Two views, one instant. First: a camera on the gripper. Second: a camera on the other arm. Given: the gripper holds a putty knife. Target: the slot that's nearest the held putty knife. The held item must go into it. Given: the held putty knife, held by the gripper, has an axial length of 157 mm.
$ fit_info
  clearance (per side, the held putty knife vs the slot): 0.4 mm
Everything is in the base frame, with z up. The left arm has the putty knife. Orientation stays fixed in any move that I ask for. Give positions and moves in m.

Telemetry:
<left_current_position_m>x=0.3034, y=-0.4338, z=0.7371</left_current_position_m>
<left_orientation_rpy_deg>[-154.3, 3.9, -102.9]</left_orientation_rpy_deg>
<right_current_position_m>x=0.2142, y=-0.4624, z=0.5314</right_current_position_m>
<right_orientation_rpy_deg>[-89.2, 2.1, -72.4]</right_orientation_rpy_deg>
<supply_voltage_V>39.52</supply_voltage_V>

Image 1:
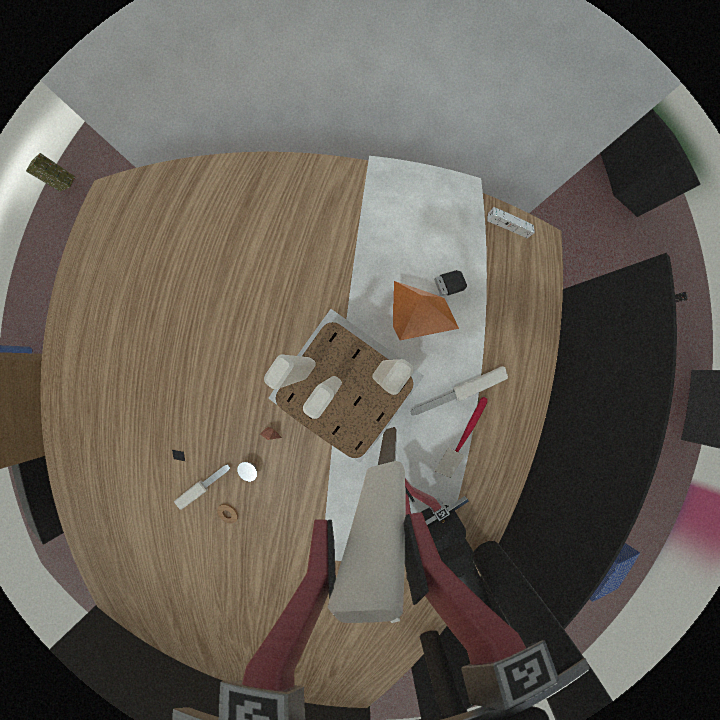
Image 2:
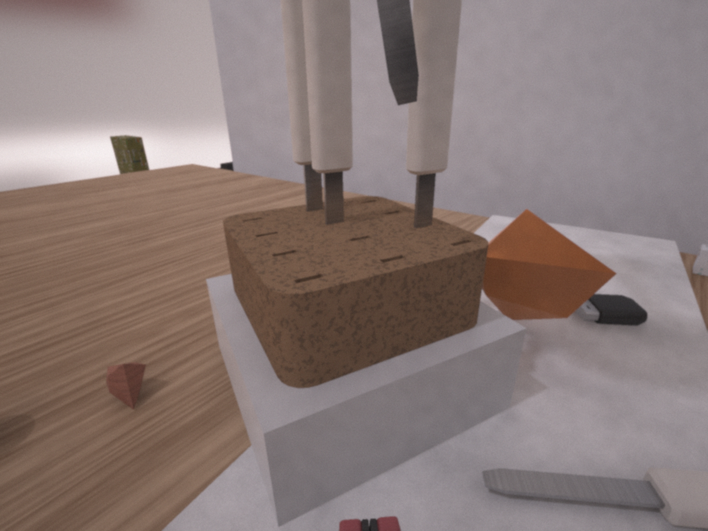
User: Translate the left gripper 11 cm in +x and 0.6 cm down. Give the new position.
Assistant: x=0.4134, y=-0.4338, z=0.7311
